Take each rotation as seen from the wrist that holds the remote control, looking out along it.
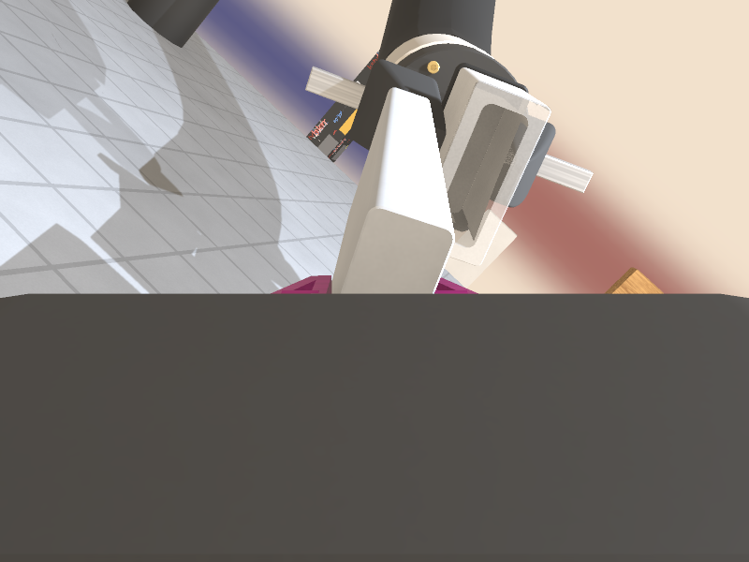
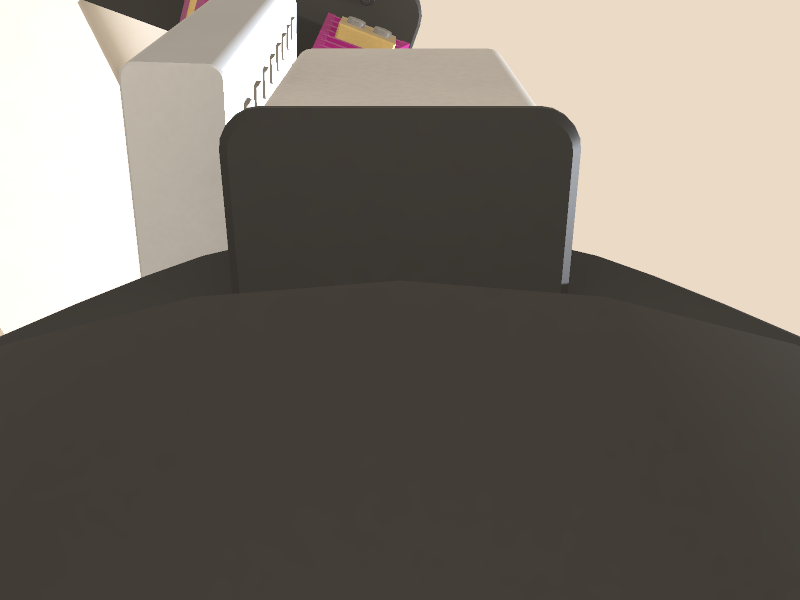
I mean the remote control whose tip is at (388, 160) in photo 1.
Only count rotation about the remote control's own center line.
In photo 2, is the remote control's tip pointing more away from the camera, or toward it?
toward
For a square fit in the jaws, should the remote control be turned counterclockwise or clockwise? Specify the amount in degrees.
counterclockwise, 17.9°
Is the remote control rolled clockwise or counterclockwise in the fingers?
clockwise
